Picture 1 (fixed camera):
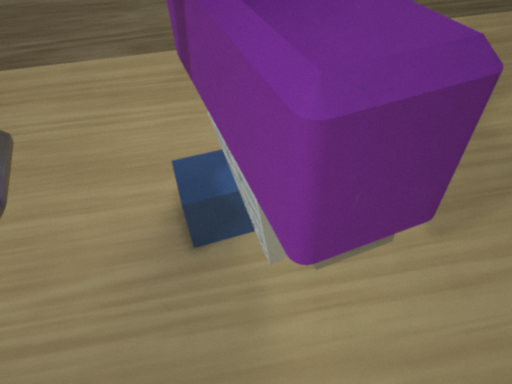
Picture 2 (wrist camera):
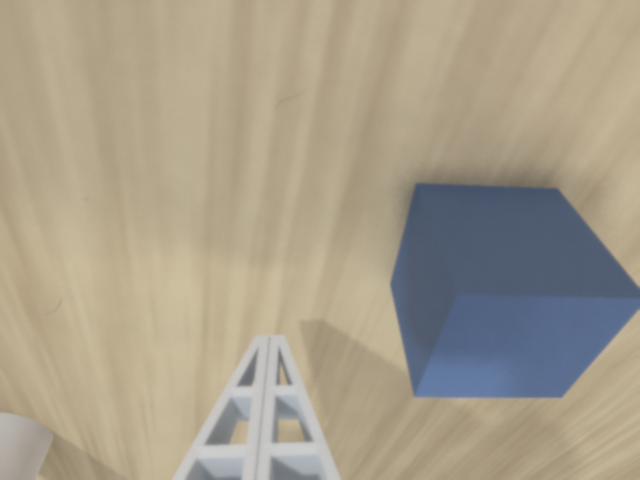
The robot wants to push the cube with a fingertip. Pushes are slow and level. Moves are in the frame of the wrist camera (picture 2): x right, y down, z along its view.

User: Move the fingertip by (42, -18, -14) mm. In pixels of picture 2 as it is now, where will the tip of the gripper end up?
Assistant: (466, 269)

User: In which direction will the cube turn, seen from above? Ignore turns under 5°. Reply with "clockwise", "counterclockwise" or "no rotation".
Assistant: clockwise
